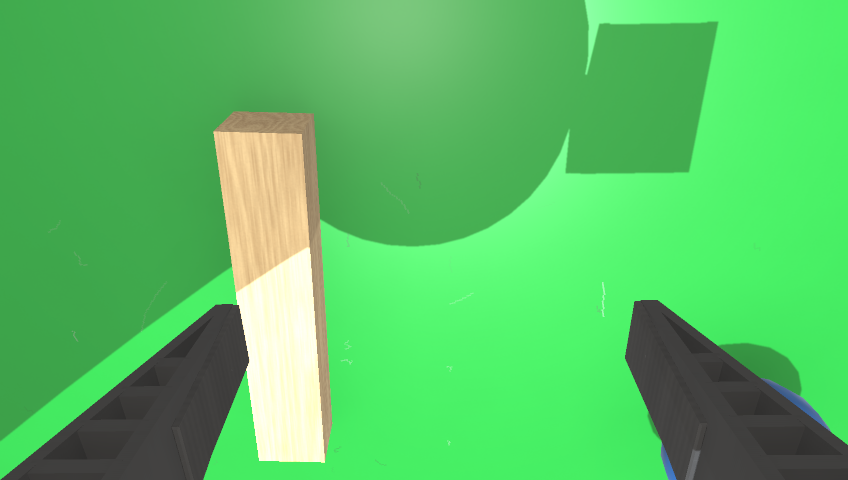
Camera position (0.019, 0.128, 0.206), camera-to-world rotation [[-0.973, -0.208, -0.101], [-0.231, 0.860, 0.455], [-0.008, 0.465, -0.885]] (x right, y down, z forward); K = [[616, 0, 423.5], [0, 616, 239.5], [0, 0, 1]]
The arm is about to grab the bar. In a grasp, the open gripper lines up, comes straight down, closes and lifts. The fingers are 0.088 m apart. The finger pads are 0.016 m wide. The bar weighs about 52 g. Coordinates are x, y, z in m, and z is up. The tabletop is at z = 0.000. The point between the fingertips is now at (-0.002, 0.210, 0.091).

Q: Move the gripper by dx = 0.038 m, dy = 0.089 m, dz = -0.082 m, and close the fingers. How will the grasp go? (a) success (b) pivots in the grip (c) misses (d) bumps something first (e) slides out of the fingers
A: a

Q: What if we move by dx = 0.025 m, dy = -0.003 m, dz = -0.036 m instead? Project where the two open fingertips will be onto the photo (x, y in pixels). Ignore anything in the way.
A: (187, 228) and (508, 225)

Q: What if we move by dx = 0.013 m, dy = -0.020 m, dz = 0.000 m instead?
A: (192, 247) and (607, 242)

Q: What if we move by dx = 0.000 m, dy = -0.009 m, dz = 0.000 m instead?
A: (248, 301) and (644, 297)

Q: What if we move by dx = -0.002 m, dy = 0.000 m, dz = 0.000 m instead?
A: (251, 334) and (635, 331)

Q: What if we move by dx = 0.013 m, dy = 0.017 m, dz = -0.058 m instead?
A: (246, 260) and (518, 257)

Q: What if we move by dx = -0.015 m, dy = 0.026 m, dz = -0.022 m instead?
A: (310, 370) and (622, 367)

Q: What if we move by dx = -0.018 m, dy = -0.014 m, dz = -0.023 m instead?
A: (343, 250) and (689, 246)
